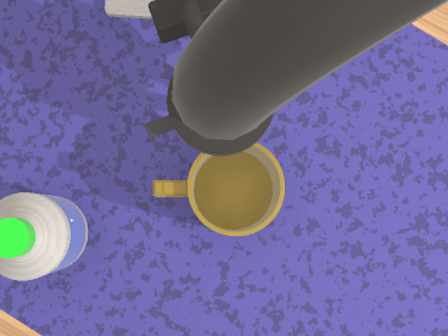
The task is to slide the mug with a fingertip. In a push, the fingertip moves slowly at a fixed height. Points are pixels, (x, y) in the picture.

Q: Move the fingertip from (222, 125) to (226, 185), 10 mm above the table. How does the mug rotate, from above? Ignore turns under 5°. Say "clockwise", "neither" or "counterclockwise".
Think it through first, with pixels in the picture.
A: In the picture, it goes mostly down.
The center of mass is at (226, 188).
The push's line passes through the center of mass.
Pushing down, through the center of mass, slides it with almost no turn.
Answer: neither
